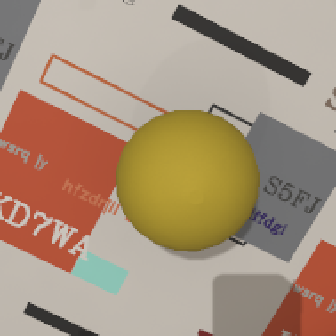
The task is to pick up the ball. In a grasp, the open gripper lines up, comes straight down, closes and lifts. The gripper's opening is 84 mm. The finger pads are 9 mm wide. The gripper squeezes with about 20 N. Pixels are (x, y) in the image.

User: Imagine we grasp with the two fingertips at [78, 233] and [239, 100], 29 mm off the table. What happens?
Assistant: It's held firmly, and lifts cleanly.
